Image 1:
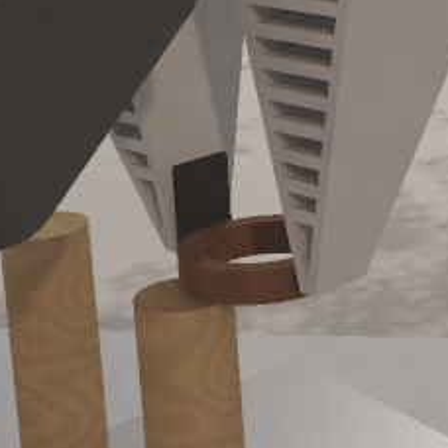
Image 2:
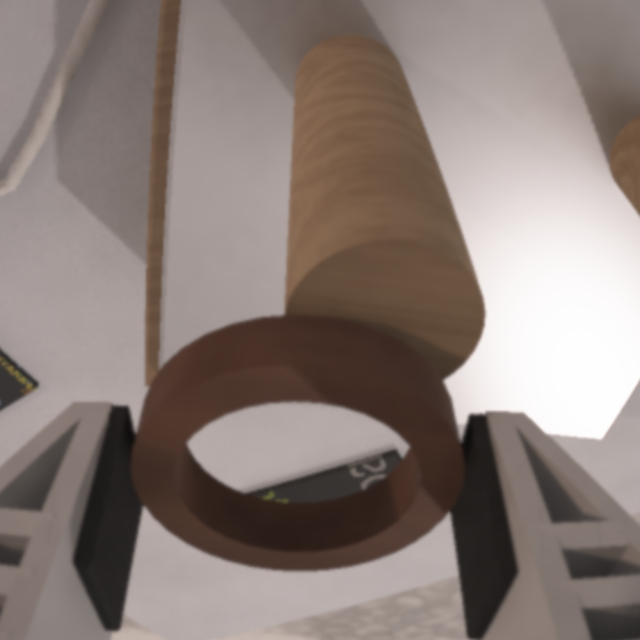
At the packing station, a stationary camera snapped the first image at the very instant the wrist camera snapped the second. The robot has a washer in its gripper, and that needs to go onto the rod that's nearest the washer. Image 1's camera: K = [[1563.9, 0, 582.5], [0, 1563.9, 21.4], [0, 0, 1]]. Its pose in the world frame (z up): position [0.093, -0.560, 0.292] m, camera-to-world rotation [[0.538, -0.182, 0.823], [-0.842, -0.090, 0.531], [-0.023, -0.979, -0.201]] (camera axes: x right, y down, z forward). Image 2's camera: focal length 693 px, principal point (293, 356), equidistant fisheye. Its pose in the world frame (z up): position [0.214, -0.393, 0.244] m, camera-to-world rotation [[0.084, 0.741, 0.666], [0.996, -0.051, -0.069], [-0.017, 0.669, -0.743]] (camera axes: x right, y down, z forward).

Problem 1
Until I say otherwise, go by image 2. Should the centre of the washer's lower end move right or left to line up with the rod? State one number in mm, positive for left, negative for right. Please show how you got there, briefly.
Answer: Leading end at (298, 435), rod at (385, 326)
Gap along the axis ≈ 1.0 mm
Pushed straight on, it lands at (298, 425)
Its miss has a component of 91.5 px left
Scale that way ≈ 13.11 px/mm
Offset = 91.5 / 13.11 = 7.0 mm
Answer: -7.0

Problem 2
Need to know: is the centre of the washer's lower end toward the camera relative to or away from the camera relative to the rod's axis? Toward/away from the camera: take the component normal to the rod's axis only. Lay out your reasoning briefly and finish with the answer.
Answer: Image 2: leading end at (298, 435), rod at (385, 326)
Image 1: leading end at (265, 274), rod at (183, 294)
Let g be the gap along the axis, d the offset away from image 2's camera, and s the offset to the right in image 2
s ≈ -7.0 mm
In image 2 it looks 7.7 mm out along the axis: 0.64 g + 0.76 d + 0.08 s = 7.7
In image 1 it looks 1.5 mm out along the axis: 0.94 g + 0.23 d + 0.26 s = 1.5
Solving: g = 1.1 mm, d = 9.9 mm
Answer: away

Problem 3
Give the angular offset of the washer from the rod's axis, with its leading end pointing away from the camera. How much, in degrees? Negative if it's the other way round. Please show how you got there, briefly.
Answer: If it were straight, the washer would be seen about 48° from end-on
It's seen about 48° from end-on
Its back end leans 48 - 48 = 0°
Answer: 0
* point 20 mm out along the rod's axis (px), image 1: (173, 165)
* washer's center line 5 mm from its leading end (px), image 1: (262, 243)
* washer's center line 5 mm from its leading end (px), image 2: (297, 484)
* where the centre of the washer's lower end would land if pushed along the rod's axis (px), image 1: (265, 281)

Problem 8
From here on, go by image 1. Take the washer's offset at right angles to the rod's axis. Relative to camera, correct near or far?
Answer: Near

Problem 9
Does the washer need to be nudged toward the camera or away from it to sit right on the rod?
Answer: Toward it

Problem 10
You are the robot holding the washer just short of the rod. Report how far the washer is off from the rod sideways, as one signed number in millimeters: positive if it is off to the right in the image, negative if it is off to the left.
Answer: +12.1 mm

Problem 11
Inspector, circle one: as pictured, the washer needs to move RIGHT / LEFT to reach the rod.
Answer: Left
